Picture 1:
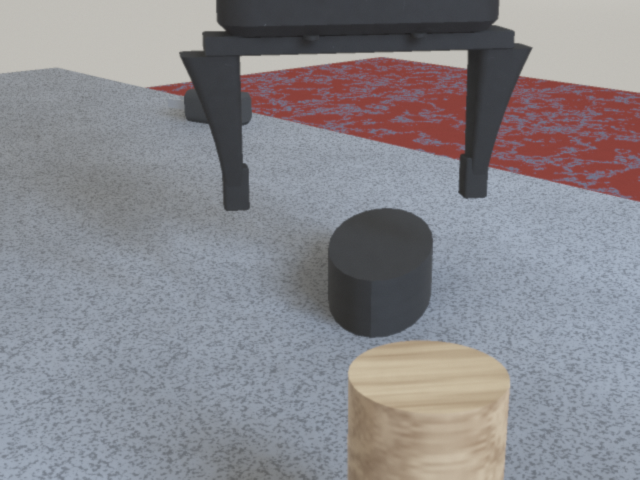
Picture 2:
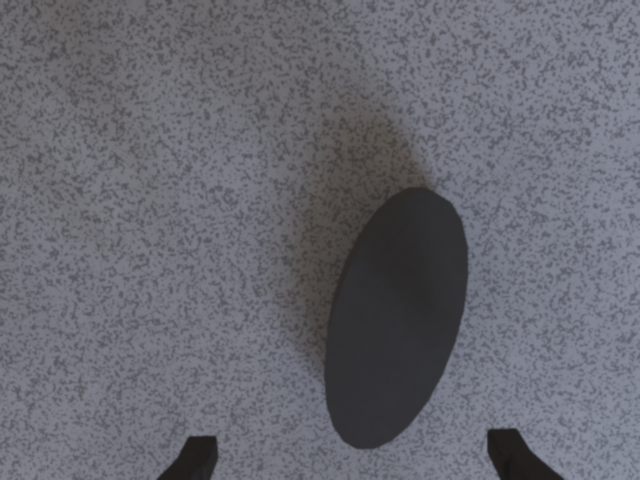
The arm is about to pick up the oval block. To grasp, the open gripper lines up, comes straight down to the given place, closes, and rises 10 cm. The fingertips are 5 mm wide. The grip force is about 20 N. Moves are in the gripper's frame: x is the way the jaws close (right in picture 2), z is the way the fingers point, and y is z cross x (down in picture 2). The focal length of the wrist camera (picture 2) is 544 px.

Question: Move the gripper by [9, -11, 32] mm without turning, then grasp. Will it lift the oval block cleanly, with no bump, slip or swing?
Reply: Yes
